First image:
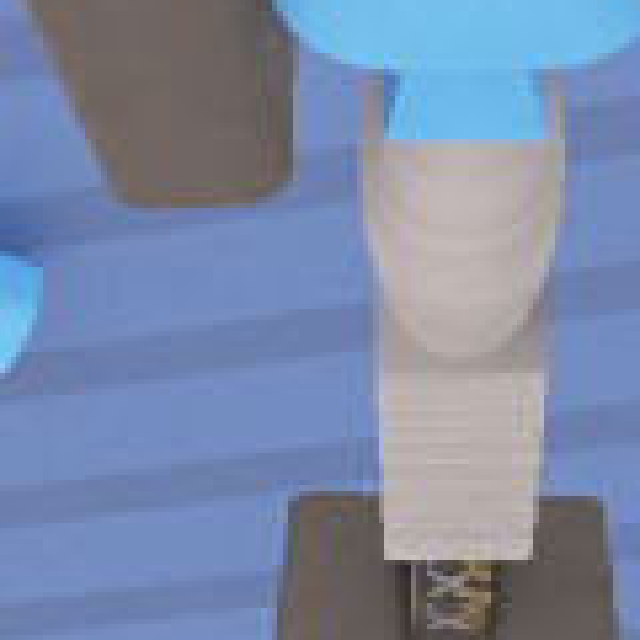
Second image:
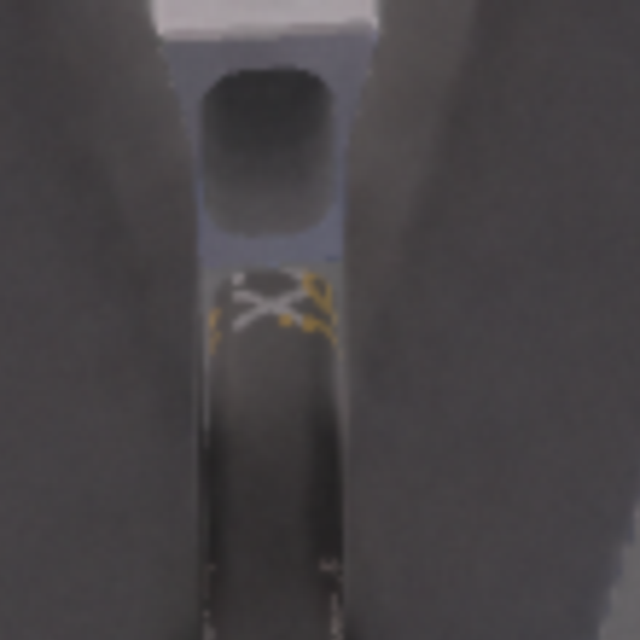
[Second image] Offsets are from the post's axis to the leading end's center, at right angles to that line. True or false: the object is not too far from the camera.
True

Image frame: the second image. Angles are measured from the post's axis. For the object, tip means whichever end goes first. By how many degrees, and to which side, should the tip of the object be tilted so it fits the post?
3° to the left

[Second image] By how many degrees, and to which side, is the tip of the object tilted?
3° to the right

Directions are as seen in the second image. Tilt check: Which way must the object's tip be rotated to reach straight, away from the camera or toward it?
The tip must be rotated 5° toward the camera.
